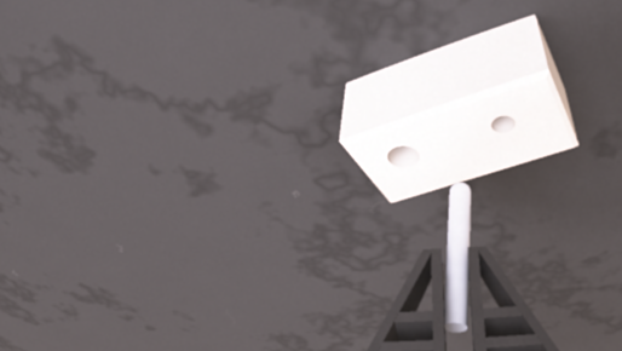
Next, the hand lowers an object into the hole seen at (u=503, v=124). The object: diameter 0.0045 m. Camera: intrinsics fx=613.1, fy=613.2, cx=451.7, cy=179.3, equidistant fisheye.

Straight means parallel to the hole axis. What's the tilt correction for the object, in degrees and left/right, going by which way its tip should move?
5° left
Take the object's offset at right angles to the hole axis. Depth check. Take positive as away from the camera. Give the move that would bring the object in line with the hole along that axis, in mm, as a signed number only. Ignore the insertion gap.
-13.2
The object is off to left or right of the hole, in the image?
Left
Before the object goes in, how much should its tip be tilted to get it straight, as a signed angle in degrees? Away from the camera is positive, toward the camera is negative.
+2°
